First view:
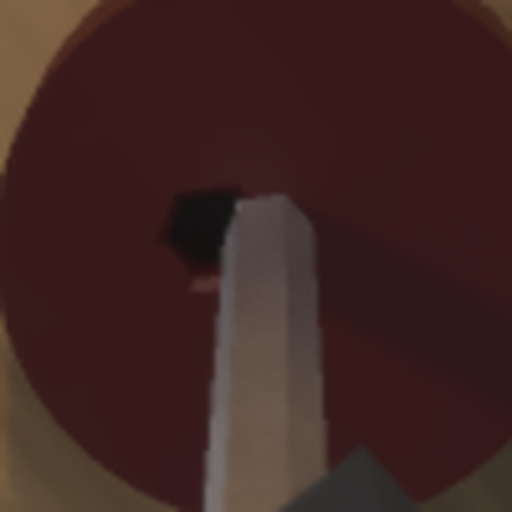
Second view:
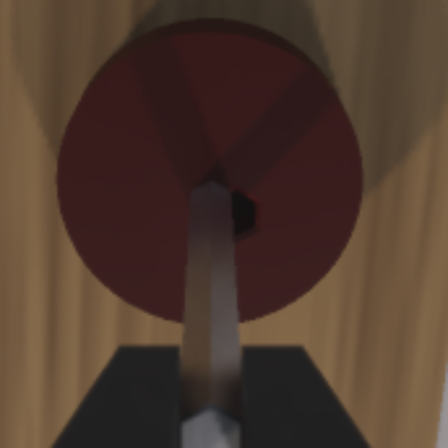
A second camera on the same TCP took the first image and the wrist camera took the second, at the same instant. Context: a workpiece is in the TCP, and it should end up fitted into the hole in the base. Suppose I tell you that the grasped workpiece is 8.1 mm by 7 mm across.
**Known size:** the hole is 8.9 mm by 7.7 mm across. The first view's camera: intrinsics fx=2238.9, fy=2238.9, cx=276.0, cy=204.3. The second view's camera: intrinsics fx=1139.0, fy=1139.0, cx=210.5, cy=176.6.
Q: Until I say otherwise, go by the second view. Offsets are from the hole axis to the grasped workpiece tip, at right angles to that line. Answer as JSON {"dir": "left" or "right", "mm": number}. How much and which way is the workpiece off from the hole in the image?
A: {"dir": "left", "mm": 4.2}
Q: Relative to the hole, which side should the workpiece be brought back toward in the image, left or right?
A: Right
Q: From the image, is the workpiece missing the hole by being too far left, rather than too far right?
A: Yes
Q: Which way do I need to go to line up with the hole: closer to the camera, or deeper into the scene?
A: Deeper into the scene.
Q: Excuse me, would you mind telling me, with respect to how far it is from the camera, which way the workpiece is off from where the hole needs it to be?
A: Too near the camera
